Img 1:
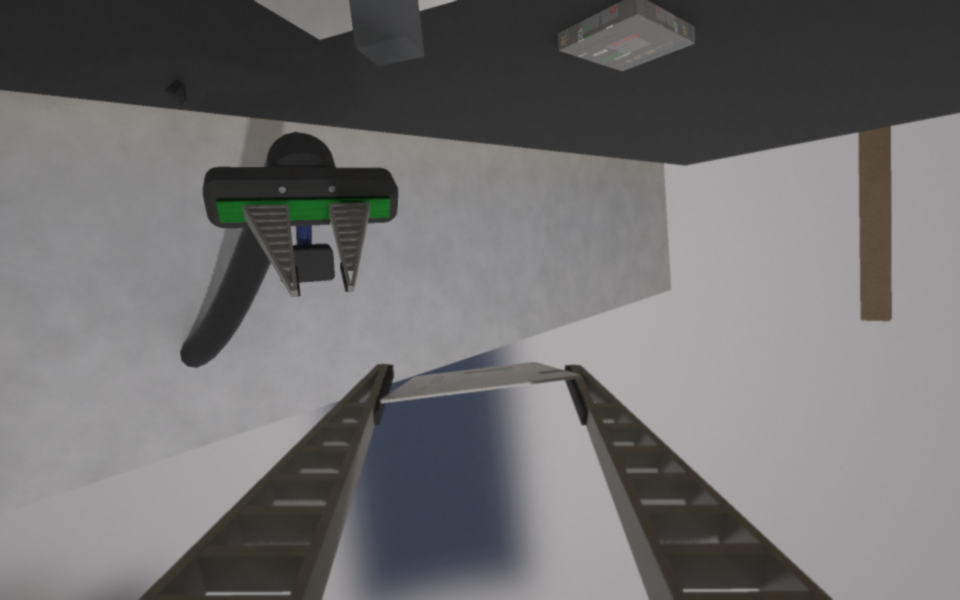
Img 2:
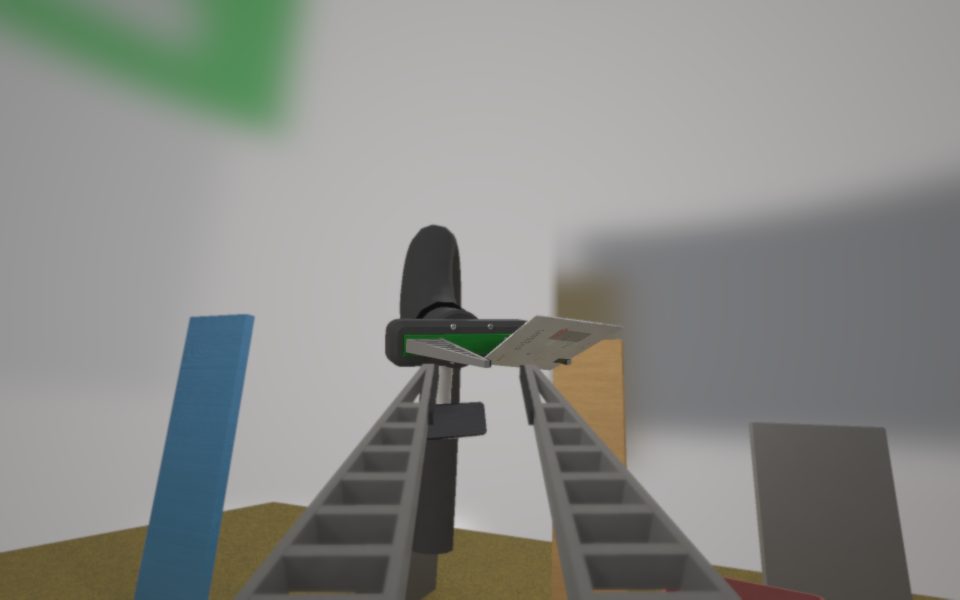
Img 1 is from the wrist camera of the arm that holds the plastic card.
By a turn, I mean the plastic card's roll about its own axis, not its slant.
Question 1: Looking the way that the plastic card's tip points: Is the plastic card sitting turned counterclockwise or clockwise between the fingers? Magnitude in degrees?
Counterclockwise, 7°
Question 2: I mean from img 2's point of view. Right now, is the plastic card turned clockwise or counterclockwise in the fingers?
Clockwise
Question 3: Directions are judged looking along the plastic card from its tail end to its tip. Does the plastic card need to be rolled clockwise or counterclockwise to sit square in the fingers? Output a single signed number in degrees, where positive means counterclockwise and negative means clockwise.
-7
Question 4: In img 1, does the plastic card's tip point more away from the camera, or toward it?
Away
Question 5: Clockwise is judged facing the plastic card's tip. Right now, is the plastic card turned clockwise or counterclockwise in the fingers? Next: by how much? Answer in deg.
Clockwise, 7°
